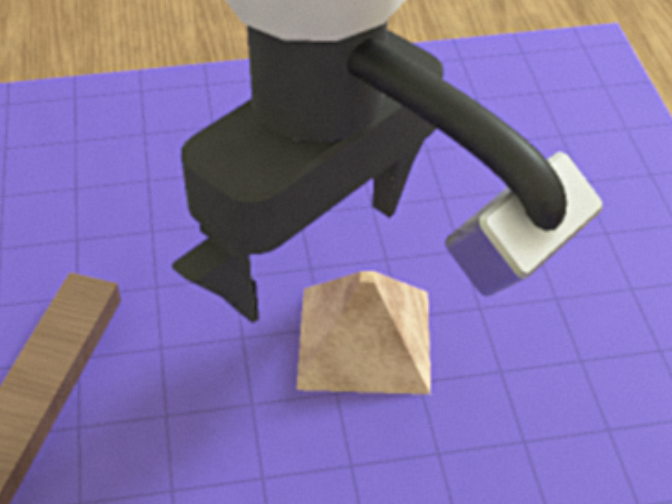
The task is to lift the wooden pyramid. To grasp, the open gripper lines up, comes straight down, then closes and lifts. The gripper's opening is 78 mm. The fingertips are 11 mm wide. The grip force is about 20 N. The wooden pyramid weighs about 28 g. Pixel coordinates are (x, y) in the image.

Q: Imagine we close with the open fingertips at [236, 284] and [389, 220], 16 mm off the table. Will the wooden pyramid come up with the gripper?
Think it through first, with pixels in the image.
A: Way in: clear.
Between the pads: nothing. They close 14 mm to the side of it.
Answer: No.
